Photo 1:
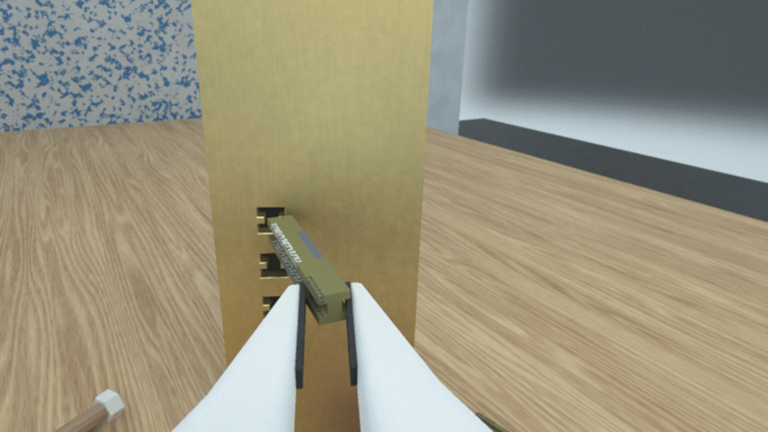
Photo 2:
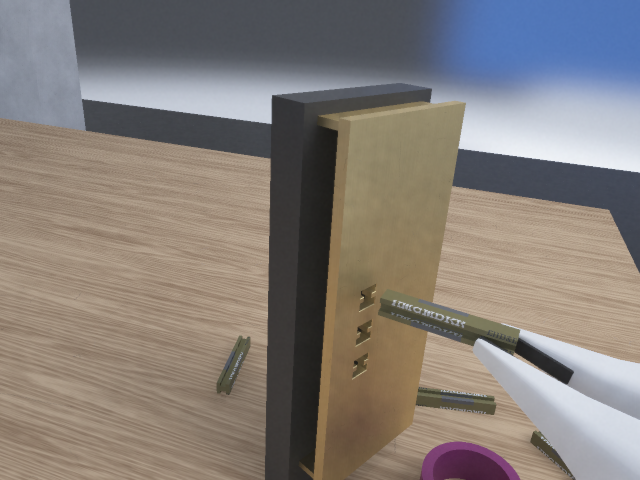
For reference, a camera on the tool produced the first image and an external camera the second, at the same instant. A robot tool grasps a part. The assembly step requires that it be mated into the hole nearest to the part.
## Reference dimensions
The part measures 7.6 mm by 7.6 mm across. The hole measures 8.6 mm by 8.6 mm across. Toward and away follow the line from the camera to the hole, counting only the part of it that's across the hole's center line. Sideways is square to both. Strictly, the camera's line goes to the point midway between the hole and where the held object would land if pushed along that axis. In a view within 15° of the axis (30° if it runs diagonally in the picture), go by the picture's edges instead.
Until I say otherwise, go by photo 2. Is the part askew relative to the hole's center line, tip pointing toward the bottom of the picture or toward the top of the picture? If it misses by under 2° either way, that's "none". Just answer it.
down
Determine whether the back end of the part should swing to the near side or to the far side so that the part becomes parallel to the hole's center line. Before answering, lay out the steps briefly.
If it were straight, the part would be seen about 60° from end-on
It's seen about 76° from end-on
Its back end leans 76 - 60 = 16° to the far side, so its tip points to the near side
So: near side
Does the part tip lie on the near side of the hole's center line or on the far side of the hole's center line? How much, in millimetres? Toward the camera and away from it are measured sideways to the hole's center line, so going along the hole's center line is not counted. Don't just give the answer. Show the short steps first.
Photo 2: tip at (382, 301), hole at (368, 297)
Photo 1: tip at (280, 228), hole at (271, 220)
Let g be the gap along the axis, d the offset away from photo 2's camera, and s the offset downward in photo 2
s ≈ -1.1 mm
In photo 2 it looks 5.5 mm out along the axis: 0.85 g + 0.53 d = 5.5
In photo 1 it looks 3.1 mm across the axis (right is positive): 0.94 d - 0.34 s = 3.1
Solving: g = 4.7 mm, d = 2.9 mm
So: far side, 2.9 mm
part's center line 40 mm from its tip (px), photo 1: (322, 289)
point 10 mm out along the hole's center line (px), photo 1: (268, 232)
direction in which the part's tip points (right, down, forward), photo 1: [-0.43, -0.35, 0.83]
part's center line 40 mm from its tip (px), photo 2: (490, 336)
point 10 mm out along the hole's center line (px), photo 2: (388, 308)
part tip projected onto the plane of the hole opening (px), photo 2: (373, 296)
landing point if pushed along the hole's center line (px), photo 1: (281, 222)
